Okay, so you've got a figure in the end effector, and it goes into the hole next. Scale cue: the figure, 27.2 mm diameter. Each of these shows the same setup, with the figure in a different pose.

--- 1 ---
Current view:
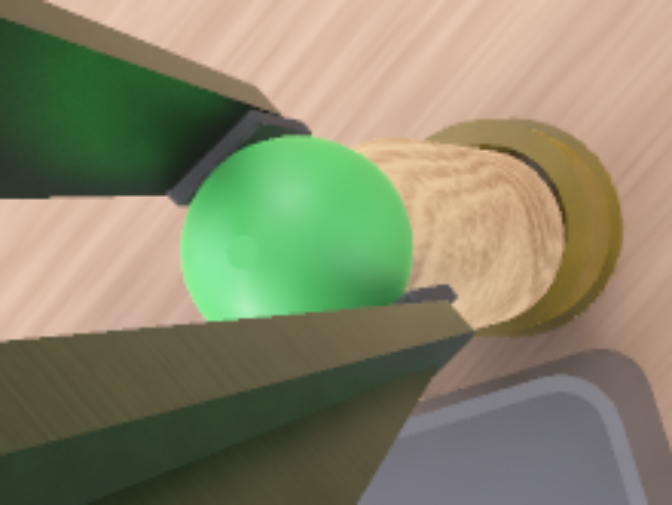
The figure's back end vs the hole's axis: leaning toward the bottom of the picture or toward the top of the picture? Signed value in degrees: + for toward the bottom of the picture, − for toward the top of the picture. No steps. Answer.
1
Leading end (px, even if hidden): (480, 237)
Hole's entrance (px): (484, 228)
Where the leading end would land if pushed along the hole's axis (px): (492, 236)
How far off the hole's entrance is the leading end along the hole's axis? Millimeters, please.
Unclear from nearly end-on: roughly 3 to 24 mm. A side view would settle it.

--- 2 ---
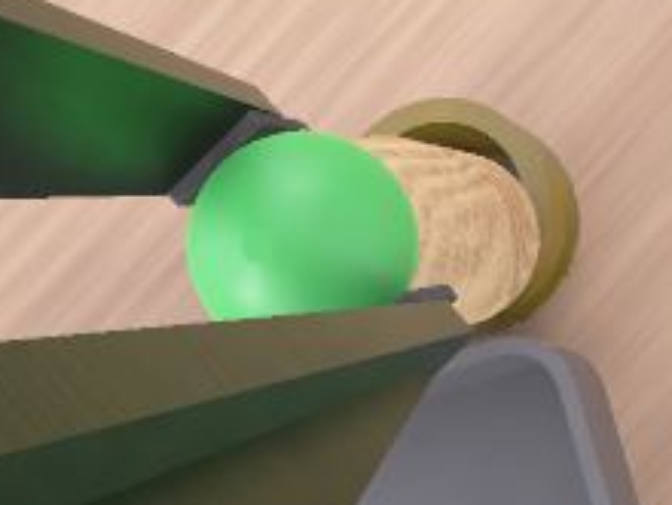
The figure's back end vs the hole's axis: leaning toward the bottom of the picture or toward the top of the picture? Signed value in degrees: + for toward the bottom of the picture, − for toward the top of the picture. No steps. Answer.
8
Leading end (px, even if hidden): (455, 238)
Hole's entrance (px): (440, 204)
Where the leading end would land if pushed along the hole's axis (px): (460, 241)
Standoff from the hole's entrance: 3.9 mm

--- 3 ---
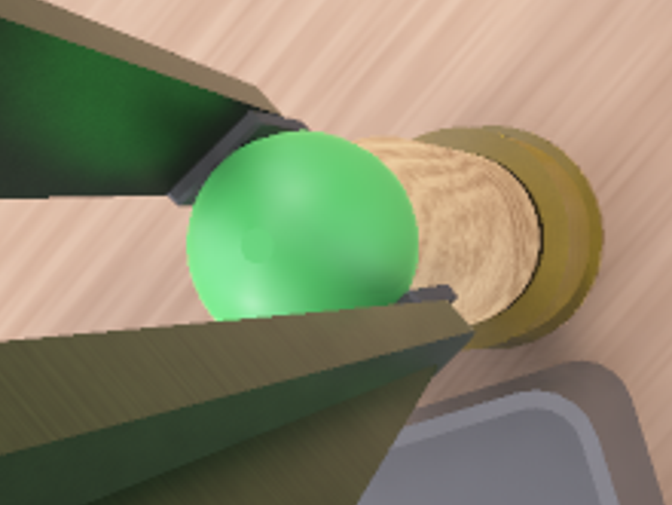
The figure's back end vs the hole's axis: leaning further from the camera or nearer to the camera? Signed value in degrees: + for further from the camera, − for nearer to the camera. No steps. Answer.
0
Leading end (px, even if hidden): (455, 238)
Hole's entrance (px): (459, 238)
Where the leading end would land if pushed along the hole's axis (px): (459, 238)
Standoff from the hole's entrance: 2.5 mm

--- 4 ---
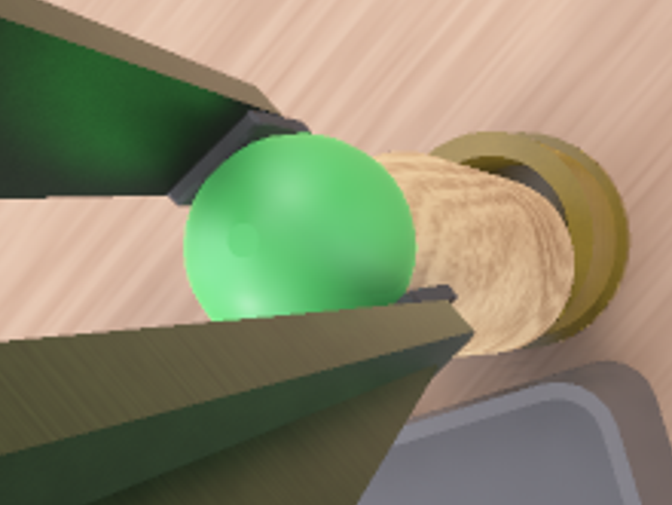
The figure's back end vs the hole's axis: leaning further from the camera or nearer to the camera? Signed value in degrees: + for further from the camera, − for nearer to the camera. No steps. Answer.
4
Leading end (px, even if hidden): (491, 265)
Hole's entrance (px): (488, 238)
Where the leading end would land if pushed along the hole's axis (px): (509, 265)
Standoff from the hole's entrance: 10.4 mm
